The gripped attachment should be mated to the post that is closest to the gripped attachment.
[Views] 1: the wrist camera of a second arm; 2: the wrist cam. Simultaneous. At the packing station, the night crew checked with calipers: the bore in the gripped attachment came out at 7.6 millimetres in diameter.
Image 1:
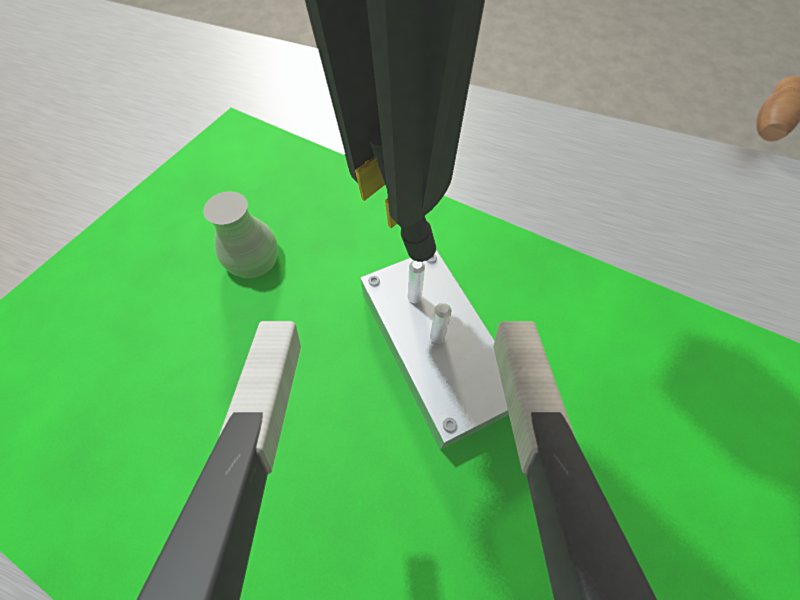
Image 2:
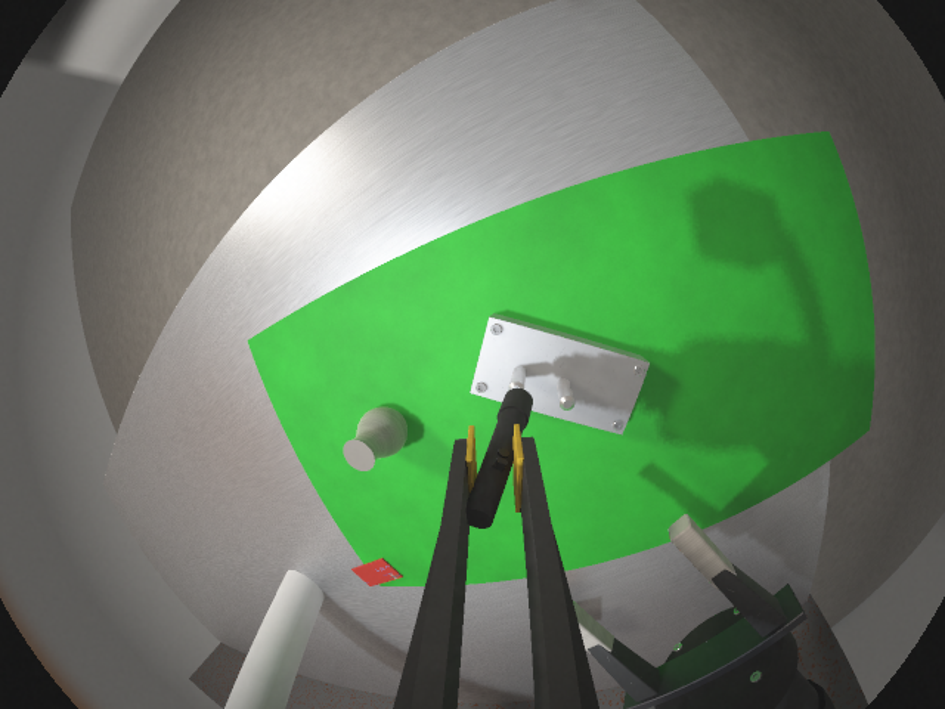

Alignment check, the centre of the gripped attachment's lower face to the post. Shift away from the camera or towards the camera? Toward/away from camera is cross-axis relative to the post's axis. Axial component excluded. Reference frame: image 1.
away
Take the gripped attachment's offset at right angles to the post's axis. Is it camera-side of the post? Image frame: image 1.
Yes.
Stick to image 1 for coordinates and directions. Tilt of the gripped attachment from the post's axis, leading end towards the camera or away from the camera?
away
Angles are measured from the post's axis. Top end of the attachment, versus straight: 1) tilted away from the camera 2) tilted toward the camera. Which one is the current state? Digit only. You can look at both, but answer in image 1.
2
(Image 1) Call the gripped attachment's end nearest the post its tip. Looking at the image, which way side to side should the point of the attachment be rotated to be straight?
Left
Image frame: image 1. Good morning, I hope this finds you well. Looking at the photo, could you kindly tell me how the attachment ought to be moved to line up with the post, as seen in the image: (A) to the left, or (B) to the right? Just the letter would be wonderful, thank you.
A
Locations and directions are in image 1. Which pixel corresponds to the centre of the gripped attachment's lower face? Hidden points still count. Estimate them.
[422, 249]
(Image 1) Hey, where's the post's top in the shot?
[417, 264]
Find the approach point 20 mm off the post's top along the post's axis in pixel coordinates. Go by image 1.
[419, 236]
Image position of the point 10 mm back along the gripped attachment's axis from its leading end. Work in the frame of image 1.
[417, 236]
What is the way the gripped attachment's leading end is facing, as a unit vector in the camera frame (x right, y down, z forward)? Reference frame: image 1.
[0.23, 0.44, 0.87]
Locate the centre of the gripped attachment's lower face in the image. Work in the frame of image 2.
[518, 400]
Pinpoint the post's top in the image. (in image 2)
[516, 390]
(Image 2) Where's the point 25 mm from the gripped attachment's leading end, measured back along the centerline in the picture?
[506, 437]
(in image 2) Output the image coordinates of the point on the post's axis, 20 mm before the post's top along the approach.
[512, 406]
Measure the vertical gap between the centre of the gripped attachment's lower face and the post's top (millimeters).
13
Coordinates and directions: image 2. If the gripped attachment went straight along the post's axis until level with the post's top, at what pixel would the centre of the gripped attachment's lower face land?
[520, 390]
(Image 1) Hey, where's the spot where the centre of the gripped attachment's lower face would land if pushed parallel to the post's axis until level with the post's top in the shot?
[420, 267]
